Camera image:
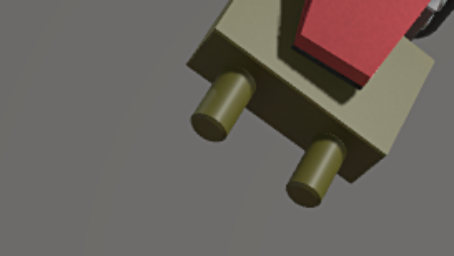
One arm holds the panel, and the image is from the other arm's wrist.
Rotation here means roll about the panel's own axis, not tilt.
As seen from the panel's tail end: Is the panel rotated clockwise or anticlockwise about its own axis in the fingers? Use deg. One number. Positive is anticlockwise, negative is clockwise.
5
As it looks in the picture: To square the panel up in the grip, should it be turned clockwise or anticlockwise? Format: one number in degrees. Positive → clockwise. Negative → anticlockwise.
-5
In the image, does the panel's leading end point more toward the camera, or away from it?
toward
